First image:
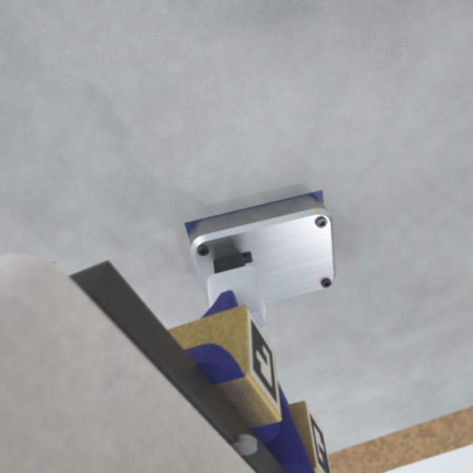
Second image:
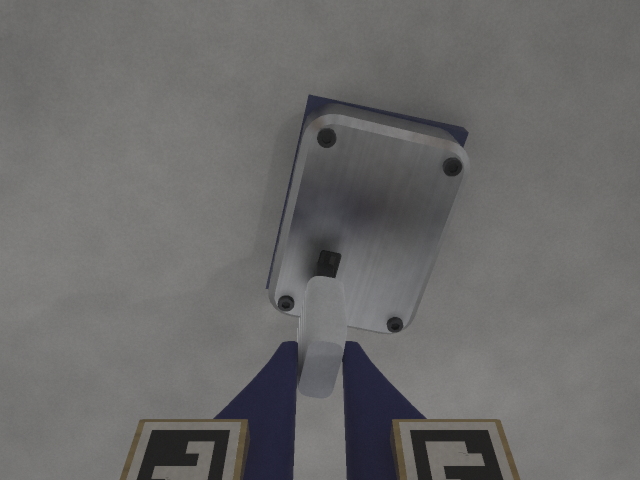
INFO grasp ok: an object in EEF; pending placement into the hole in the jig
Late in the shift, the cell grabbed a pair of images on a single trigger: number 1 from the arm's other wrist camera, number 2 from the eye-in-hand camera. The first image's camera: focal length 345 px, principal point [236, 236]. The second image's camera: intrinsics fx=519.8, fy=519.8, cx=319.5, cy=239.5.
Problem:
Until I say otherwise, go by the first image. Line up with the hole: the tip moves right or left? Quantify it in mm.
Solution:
Right, 3.0 mm

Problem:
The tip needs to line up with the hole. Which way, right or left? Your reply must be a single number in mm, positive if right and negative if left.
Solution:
+3.0

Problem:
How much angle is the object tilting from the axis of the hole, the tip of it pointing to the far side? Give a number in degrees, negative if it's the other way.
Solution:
0

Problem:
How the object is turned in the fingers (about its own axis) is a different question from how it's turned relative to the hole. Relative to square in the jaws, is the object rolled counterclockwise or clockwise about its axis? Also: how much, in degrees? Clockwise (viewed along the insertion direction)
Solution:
Clockwise, 12°

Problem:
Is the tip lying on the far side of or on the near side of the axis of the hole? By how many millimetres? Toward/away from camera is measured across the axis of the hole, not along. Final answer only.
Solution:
Near side, 0.7 mm

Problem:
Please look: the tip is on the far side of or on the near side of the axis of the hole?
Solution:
Near side

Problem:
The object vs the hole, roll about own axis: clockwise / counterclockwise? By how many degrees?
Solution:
Counterclockwise, 1°
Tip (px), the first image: [228, 260]
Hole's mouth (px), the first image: [236, 260]
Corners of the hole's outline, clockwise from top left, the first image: [219, 258], [250, 251], [252, 261], [222, 268]
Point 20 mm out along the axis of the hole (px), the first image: [243, 292]
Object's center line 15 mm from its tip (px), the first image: [232, 283]
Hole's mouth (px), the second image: [325, 272]
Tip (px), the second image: [320, 281]
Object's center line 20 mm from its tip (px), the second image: [320, 325]
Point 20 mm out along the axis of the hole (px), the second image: [326, 315]
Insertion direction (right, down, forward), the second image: [0.00, -0.44, 0.90]
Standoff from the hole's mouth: 0.1 mm
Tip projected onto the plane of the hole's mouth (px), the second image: [320, 281]
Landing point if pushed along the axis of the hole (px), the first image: [228, 260]

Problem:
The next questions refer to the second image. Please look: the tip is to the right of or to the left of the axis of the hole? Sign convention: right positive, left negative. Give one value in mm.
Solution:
-1.5
